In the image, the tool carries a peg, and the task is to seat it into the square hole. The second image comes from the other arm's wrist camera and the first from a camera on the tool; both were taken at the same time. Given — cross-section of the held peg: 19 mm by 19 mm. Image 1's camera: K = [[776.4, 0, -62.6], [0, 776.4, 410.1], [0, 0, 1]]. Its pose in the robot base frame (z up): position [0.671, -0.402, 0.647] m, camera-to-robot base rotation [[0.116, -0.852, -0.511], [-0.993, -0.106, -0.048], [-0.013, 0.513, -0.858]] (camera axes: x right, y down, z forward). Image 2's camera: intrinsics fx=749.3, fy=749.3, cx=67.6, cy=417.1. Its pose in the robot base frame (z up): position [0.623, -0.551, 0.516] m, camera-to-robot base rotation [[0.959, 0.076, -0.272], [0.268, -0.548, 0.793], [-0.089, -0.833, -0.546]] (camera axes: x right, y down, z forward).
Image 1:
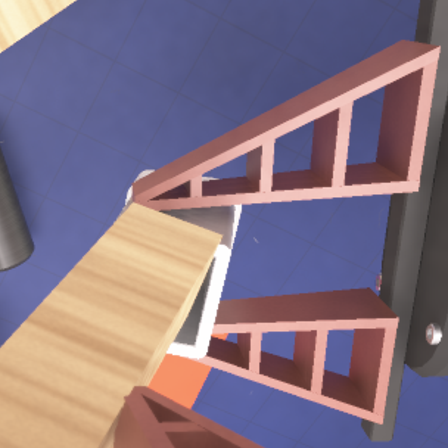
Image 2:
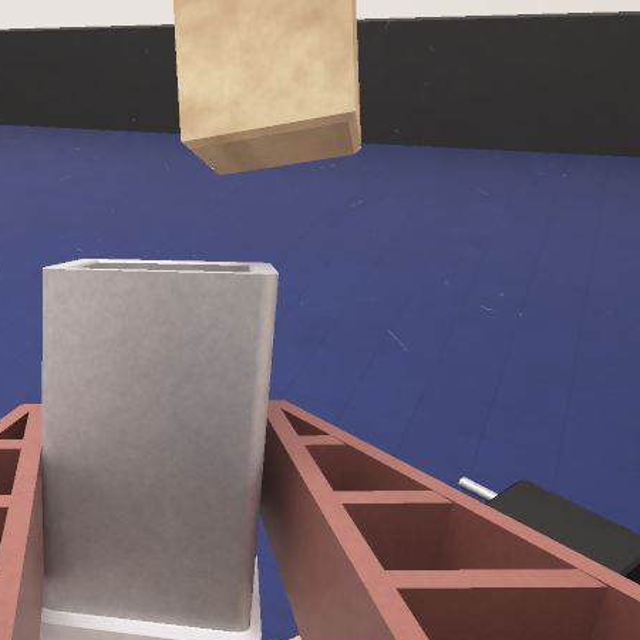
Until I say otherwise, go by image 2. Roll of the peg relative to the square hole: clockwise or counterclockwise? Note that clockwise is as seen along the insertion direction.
Clockwise

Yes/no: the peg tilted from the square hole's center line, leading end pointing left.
No

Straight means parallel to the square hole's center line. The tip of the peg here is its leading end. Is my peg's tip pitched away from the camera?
No.

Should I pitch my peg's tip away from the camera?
Yes.

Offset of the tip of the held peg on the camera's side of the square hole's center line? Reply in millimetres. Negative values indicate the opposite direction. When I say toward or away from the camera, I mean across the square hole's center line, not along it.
0.5
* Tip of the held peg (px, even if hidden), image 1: (162, 258)
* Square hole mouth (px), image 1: (156, 295)
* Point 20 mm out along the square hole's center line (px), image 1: (146, 325)
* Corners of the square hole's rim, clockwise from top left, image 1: (117, 242), (215, 257), (194, 346), (103, 329)
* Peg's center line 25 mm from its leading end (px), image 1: (127, 308)
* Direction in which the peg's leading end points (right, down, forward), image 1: [0.47, -0.51, 0.72]
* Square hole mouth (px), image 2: (166, 265)
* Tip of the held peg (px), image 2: (276, 151)
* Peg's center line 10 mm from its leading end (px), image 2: (272, 67)
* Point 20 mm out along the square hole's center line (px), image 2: (173, 102)
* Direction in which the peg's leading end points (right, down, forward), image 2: [0.07, 0.99, 0.10]
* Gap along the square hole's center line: 14.1 mm
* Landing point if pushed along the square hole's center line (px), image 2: (267, 267)
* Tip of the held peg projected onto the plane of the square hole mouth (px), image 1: (168, 241)
